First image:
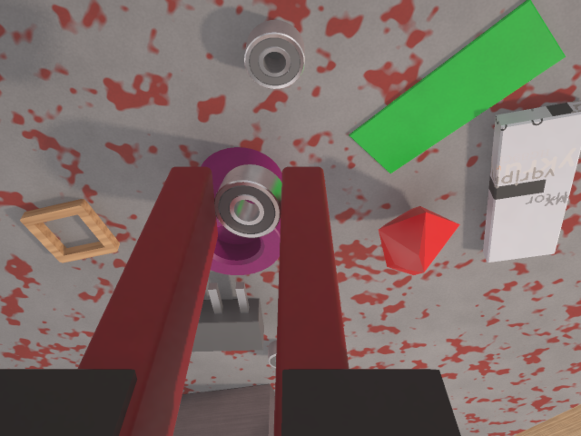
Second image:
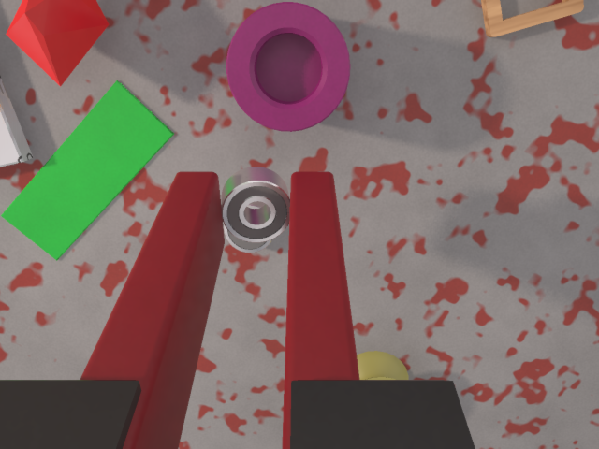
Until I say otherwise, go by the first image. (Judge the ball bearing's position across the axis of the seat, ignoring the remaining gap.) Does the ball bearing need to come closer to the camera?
No.
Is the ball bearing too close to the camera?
Yes.
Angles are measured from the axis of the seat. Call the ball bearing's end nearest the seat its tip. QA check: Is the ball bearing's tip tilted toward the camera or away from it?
The tip is tilted 10° away from the camera.
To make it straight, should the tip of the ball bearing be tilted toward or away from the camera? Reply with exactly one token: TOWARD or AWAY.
TOWARD
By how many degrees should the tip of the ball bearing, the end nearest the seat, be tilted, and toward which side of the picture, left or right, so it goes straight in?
9° to the left
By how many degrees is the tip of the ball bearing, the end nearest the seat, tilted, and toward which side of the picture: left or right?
9° to the right
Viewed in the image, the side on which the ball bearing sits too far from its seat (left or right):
Right
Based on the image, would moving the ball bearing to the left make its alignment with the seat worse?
No
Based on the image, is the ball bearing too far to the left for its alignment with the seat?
No
